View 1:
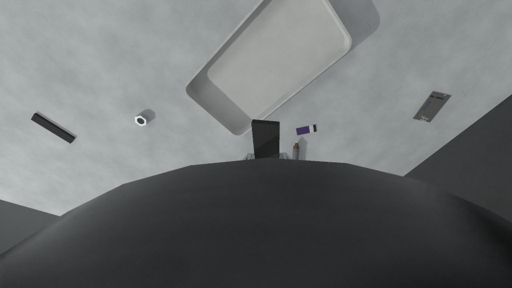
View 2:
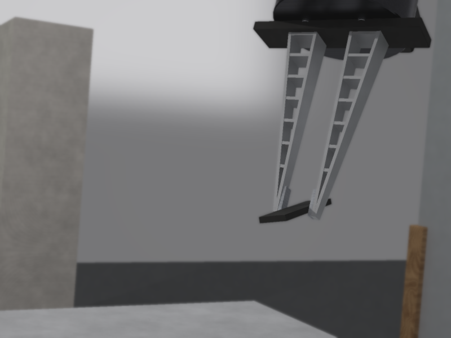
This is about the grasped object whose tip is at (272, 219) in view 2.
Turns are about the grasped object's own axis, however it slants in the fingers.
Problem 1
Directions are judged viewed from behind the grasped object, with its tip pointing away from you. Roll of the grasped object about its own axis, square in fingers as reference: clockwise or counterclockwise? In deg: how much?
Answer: 11.5° clockwise
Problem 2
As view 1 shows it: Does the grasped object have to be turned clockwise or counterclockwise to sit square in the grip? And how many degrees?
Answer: 11.5° counterclockwise
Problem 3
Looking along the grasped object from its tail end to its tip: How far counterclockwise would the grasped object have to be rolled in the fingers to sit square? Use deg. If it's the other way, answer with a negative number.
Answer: 11.5
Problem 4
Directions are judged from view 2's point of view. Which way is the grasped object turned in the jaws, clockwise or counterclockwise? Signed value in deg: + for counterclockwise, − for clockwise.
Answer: 11.5
